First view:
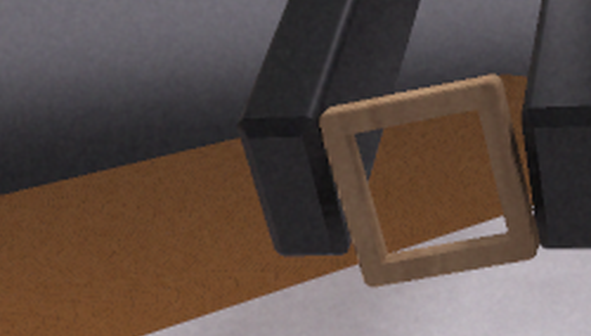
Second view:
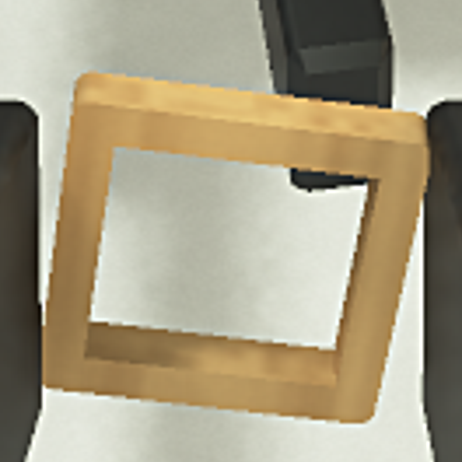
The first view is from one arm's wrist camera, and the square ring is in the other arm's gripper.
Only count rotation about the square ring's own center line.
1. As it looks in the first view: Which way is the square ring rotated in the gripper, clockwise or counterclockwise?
counterclockwise
